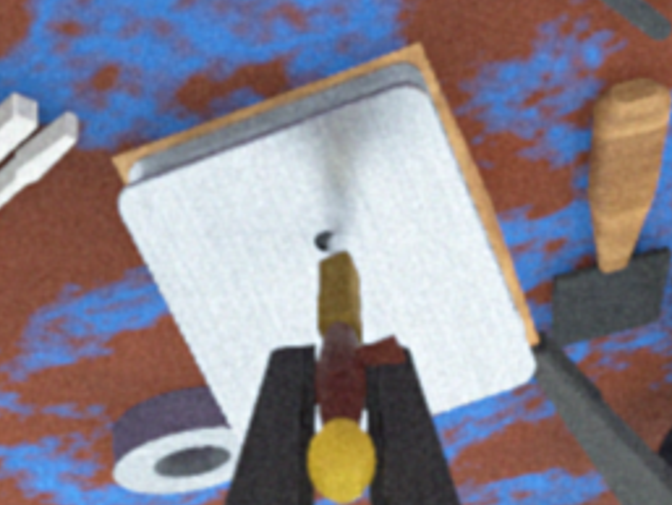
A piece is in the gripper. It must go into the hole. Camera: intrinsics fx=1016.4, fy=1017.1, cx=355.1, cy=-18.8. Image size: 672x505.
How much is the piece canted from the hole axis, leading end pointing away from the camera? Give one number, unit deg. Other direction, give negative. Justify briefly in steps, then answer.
Leading end at (338, 243)
50 mm back along its center line: (341, 420)
If it were straight, that would be at (340, 452)
The difference has a component of 30.6 px toward the camera
At about 6.58 px/mm, that's 30.6 / 6.58 = 4.7 mm
Its tail end leans asin(4.7 / 50) = 5° that way, so its leading end points away from the camera
Answer: 5
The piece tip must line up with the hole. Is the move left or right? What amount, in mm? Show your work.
Leading end at (338, 243), hole at (326, 241)
Gap along the axis ≈ 2.1 mm
Pushed straight in, it lands at (338, 236)
Its miss has a component of 12.7 px right
Scale that way ≈ 5.68 px/mm
Offset = 12.7 / 5.68 = 2.2 mm
Answer: Left, 2.2 mm
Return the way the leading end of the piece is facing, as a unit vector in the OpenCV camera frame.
[-0.02, -0.19, 0.98]
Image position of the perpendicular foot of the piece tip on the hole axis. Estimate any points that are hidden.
(325, 248)
